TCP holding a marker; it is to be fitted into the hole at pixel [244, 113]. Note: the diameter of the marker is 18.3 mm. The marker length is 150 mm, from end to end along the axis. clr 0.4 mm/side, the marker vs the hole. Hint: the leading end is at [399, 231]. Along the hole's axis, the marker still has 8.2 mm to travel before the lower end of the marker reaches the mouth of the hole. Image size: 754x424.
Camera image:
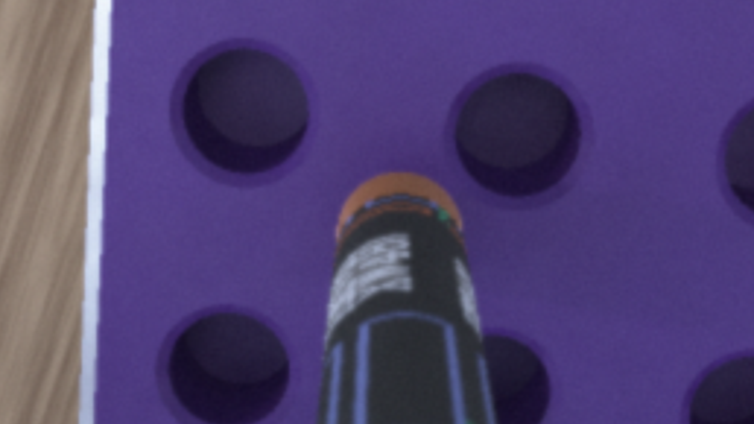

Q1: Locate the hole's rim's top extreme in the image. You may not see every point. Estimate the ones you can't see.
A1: [243, 50]
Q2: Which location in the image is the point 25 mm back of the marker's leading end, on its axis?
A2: [401, 276]
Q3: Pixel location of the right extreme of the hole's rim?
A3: [308, 113]
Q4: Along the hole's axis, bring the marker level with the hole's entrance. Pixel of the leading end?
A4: [399, 218]
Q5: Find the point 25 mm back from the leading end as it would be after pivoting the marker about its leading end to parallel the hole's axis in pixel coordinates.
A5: [399, 276]
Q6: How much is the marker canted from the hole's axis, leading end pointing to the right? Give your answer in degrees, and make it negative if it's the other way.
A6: 0
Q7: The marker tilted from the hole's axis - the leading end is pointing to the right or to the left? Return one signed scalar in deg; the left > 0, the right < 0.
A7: 0
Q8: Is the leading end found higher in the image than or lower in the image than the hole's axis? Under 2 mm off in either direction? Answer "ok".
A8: Lower
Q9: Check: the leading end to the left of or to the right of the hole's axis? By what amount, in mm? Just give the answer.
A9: 23.1 mm right
